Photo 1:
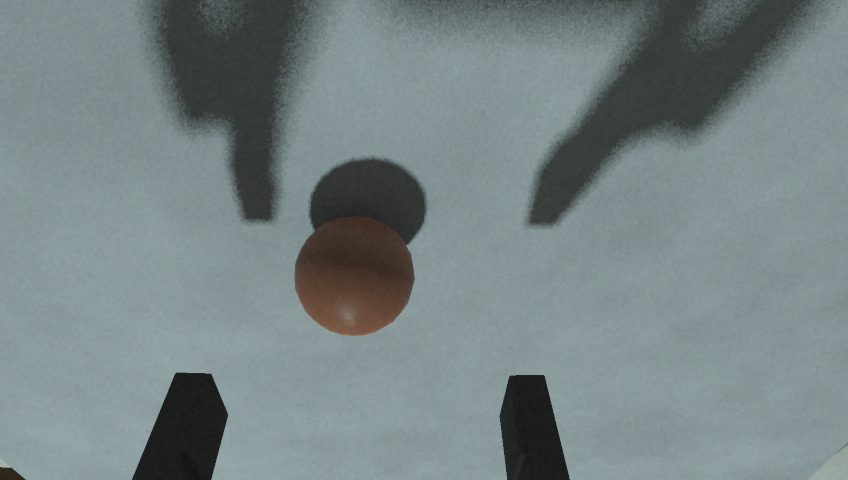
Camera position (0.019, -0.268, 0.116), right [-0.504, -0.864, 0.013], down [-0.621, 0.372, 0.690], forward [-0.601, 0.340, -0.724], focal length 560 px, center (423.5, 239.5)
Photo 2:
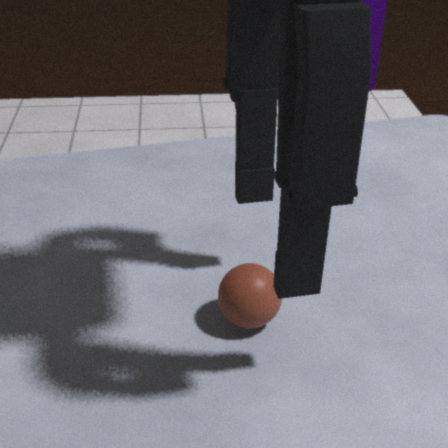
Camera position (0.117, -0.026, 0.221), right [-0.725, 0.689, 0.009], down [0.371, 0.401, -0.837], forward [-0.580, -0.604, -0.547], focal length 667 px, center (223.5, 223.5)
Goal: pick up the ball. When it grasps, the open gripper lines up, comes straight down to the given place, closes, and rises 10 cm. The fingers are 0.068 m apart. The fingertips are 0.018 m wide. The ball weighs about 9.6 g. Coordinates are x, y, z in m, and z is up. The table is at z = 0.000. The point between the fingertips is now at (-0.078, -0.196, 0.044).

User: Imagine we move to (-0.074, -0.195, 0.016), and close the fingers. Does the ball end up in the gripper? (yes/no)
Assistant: yes

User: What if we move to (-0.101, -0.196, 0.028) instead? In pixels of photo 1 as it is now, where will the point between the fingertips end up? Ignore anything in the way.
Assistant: (412, 378)

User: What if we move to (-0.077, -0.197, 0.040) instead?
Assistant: (366, 372)

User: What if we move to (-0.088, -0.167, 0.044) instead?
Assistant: (296, 442)

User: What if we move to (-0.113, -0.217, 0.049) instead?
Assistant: (508, 450)

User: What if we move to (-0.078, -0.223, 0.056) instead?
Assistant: (465, 406)

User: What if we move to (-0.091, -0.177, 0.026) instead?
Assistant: (338, 375)

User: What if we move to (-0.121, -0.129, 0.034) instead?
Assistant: (272, 479)

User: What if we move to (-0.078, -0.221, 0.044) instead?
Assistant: (457, 363)
